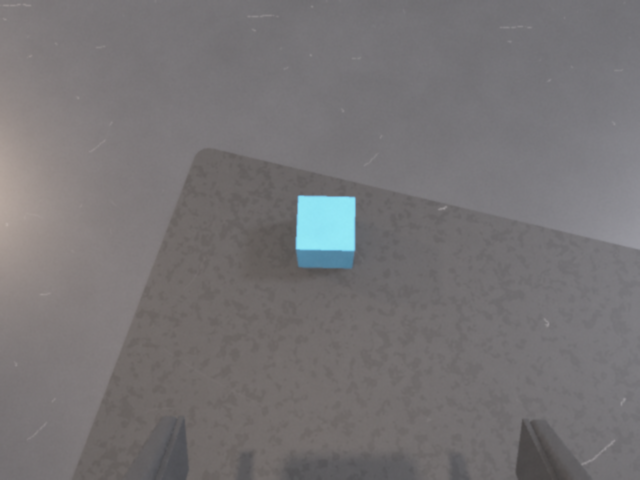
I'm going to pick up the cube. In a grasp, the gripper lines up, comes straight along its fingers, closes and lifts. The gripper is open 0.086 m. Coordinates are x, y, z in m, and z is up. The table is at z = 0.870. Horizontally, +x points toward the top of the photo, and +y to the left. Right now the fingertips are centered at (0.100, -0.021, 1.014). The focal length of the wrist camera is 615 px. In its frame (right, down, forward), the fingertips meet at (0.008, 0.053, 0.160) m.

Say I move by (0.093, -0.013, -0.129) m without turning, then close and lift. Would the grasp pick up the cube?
No

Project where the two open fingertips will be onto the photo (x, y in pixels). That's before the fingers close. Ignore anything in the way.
(279, 261) and (448, 262)
